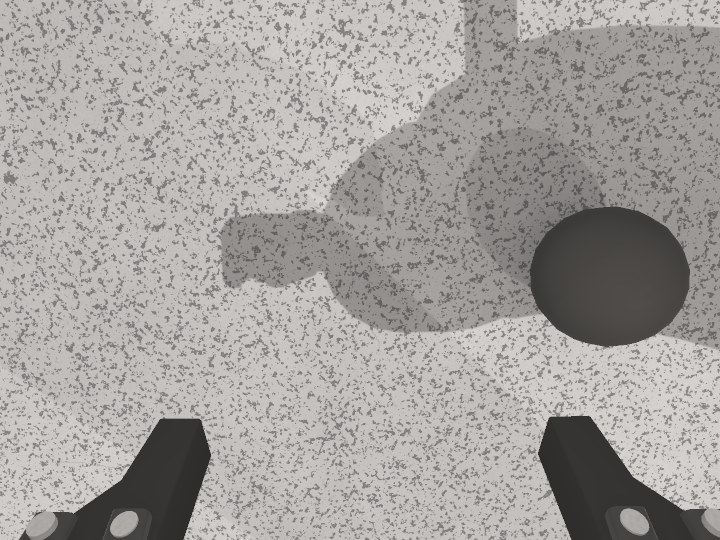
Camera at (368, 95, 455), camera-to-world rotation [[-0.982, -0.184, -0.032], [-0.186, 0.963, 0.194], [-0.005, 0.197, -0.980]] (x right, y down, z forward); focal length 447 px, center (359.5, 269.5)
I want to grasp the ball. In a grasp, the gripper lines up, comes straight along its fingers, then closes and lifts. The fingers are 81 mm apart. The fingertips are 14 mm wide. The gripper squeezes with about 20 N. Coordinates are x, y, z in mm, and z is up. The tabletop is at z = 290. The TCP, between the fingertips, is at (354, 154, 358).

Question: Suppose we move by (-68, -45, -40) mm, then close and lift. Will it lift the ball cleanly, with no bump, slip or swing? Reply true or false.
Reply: true
